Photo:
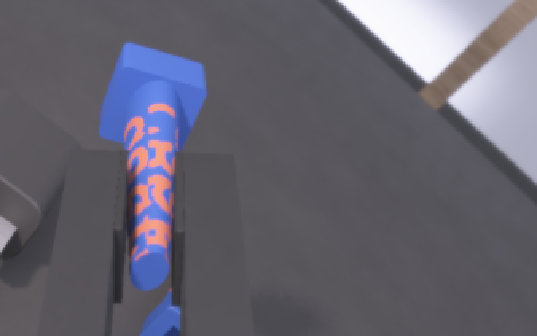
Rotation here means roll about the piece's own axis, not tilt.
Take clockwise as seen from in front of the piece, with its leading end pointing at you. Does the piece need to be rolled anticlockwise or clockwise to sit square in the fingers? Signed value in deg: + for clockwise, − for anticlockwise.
+17
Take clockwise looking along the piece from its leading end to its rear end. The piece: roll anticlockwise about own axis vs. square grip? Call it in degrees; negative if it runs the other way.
+17
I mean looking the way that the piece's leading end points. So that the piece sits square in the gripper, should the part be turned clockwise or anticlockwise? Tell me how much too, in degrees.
anticlockwise, 17°
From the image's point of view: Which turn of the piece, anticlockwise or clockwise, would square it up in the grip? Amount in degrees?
anticlockwise, 17°
